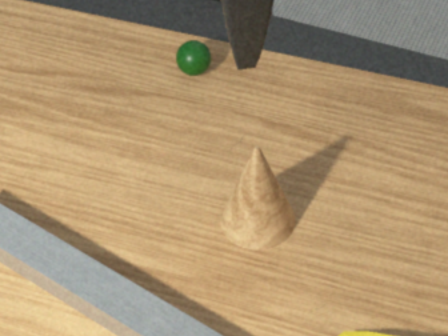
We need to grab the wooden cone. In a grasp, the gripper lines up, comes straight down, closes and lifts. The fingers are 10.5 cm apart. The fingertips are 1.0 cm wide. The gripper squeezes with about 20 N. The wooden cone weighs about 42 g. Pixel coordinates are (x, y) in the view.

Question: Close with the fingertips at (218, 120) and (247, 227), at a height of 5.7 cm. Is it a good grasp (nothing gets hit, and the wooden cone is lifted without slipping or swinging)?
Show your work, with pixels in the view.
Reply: Way in: clear.
Between the pads: nothing. They close 0.4 cm to the side of it.
Answer: No
